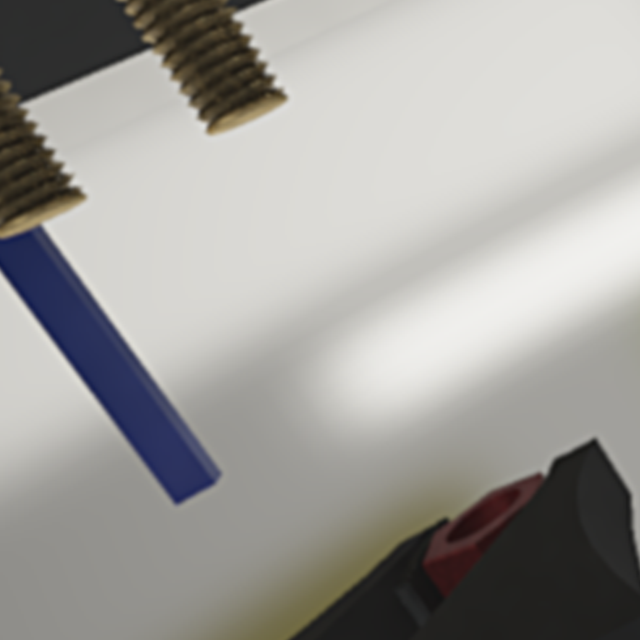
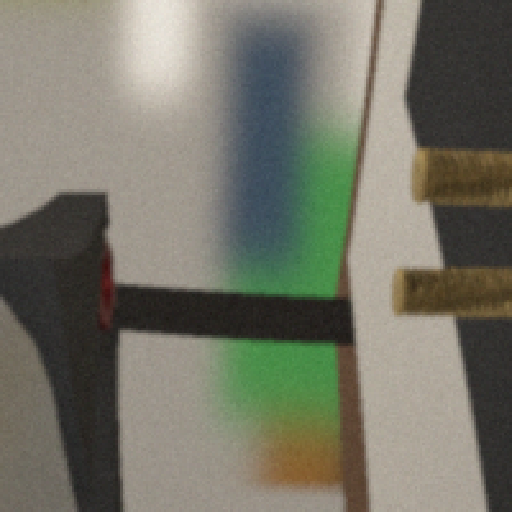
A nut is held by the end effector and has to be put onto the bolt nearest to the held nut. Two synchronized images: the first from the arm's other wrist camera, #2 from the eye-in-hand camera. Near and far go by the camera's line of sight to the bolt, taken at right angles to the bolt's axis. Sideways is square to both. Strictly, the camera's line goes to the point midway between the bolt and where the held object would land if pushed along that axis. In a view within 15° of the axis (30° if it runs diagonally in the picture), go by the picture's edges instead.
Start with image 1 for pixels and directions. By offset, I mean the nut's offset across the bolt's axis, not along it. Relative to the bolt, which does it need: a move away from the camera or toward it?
away

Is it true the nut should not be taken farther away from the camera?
No

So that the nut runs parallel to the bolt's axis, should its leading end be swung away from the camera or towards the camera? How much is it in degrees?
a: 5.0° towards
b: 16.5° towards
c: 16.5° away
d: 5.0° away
a

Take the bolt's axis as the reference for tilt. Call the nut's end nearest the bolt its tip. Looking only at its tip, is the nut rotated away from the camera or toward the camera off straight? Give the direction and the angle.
Away from the camera, 5.0°

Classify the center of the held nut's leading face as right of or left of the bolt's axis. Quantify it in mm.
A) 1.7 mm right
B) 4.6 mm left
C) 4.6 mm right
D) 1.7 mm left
D

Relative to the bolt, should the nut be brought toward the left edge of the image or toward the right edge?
It should be brought toward the right edge.

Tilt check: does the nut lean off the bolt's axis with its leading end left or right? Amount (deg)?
Left, 1.5°

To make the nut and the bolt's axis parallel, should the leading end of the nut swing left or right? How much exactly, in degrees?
Right, 1.5°
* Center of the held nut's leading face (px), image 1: [483, 515]
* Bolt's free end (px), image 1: [249, 117]
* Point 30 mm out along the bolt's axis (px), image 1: [391, 341]
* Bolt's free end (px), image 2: [396, 291]
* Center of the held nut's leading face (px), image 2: [107, 282]
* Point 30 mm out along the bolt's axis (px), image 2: [238, 285]
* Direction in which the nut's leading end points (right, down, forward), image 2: [1.00, -0.02, 0.02]
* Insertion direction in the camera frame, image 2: [1.00, 0.05, -0.03]
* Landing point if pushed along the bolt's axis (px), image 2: [399, 299]
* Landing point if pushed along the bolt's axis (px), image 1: [233, 122]
